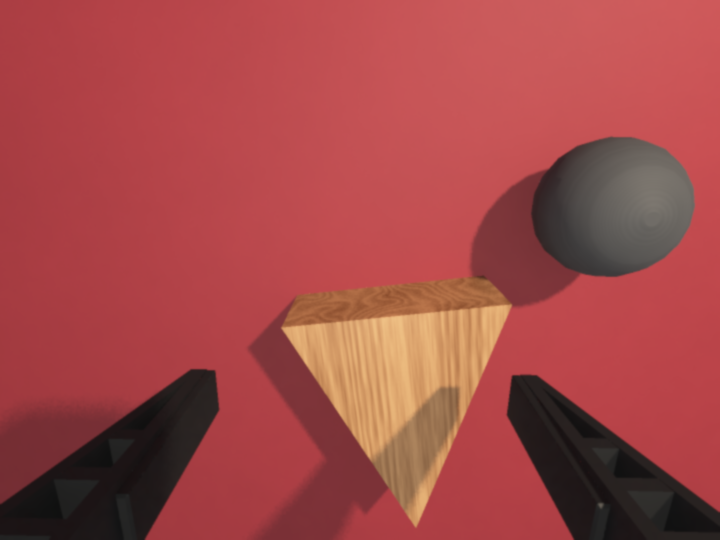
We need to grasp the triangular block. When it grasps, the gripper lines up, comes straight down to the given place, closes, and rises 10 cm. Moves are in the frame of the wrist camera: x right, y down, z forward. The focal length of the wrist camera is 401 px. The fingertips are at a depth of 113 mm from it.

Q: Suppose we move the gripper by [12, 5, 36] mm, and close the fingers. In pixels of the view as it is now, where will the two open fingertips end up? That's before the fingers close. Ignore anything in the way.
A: [285, 374] and [506, 378]

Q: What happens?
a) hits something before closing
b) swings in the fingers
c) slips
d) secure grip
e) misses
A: d
